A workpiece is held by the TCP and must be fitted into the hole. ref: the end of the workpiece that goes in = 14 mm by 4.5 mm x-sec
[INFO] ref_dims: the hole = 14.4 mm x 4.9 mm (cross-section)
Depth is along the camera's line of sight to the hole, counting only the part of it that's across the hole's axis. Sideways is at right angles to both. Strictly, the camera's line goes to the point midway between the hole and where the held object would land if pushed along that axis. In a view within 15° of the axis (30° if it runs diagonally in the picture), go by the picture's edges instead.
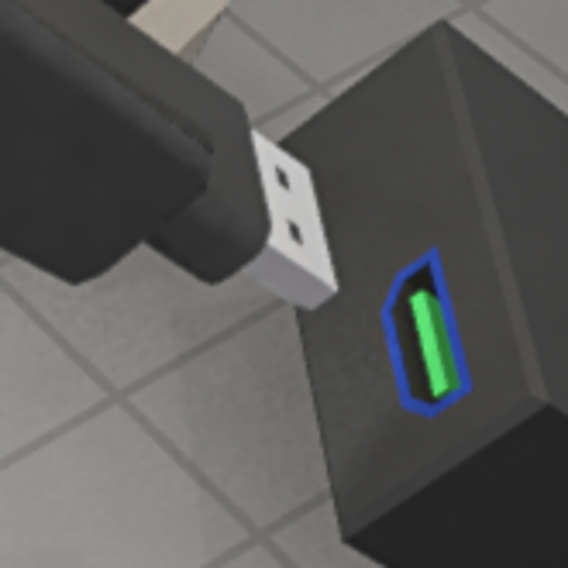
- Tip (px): [303, 246]
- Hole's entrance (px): [422, 338]
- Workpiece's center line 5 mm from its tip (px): [261, 217]
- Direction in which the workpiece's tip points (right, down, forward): [0.69, 0.46, 0.56]
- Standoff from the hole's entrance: 0.0181 m
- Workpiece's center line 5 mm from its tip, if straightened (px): [261, 217]
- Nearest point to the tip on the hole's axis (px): [278, 241]
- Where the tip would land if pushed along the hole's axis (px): [448, 344]

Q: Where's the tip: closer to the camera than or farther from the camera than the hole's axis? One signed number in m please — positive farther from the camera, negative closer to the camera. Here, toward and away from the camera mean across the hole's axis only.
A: -0.0031

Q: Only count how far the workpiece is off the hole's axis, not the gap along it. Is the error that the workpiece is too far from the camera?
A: No
